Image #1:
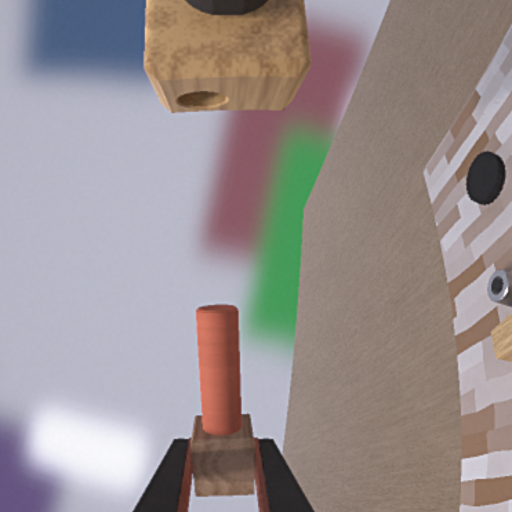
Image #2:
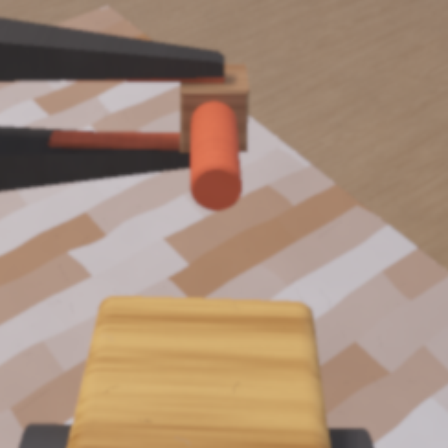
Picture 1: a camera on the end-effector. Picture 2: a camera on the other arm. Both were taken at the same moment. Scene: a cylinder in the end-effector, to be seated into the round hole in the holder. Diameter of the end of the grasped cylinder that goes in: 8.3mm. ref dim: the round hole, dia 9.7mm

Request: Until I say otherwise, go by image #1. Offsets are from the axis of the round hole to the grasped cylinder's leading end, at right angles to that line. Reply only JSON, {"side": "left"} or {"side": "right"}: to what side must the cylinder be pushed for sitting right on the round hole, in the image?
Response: {"side": "left"}
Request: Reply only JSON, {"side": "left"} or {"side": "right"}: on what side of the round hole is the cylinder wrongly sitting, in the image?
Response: {"side": "right"}
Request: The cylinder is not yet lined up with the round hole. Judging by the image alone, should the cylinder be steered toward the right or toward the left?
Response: Toward the left
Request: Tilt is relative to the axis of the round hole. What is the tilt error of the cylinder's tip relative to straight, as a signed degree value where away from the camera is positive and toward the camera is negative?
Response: +2°
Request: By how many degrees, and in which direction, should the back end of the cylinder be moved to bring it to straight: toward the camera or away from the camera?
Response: 2°, away from the camera
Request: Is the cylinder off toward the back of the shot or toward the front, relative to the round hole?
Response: Toward the front
